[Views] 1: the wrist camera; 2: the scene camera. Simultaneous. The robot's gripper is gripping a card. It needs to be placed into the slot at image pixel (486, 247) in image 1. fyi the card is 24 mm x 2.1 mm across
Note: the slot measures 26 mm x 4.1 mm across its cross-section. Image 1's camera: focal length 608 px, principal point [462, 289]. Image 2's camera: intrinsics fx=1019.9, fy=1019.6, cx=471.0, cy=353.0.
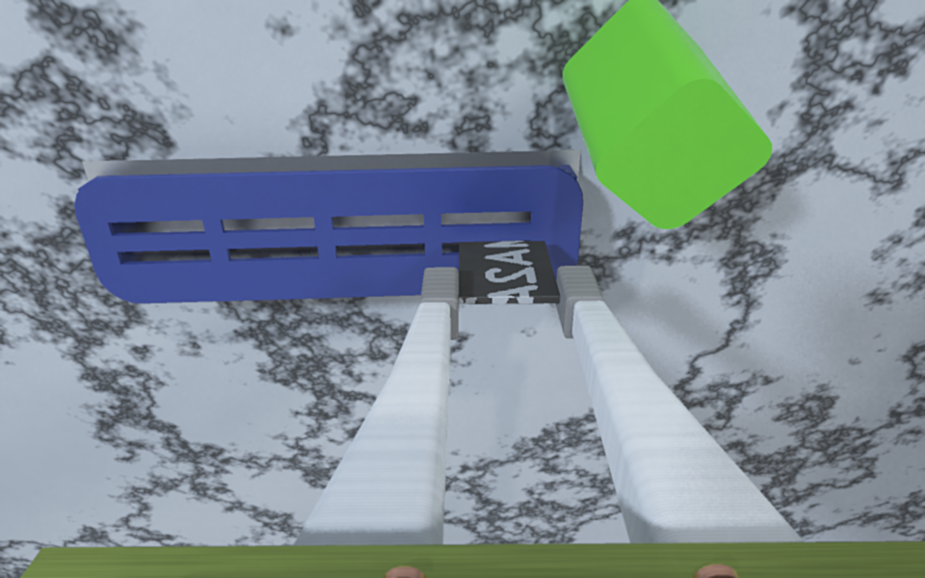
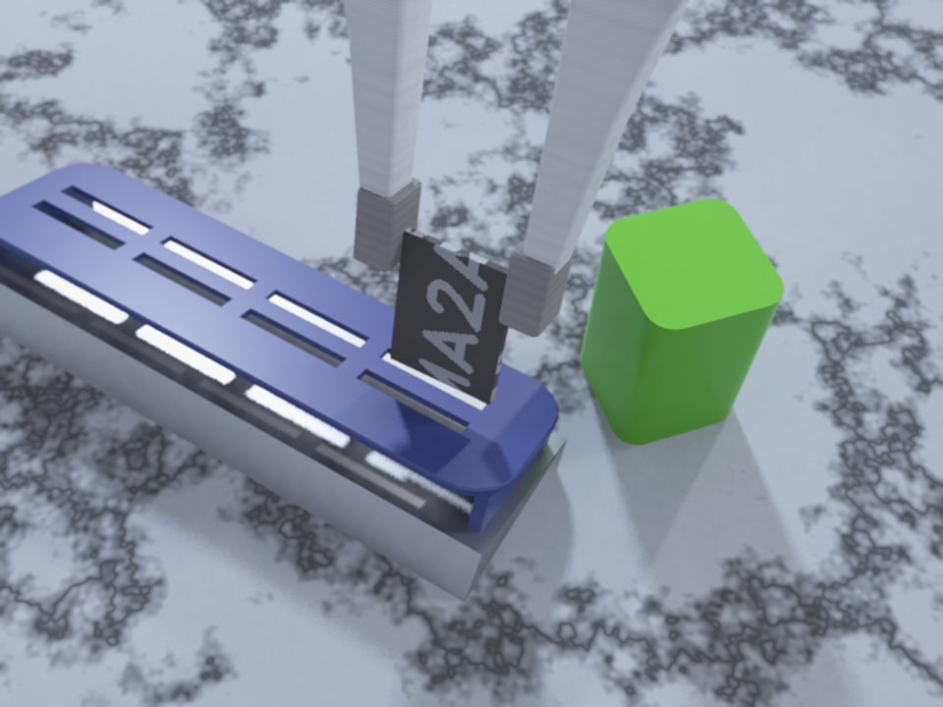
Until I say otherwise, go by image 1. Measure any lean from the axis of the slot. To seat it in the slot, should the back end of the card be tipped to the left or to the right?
right
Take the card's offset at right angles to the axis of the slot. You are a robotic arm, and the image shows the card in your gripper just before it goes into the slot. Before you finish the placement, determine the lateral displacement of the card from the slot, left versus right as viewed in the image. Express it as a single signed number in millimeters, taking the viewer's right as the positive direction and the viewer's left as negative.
+4.6 mm
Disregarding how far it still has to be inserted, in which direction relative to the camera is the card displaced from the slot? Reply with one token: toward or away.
toward
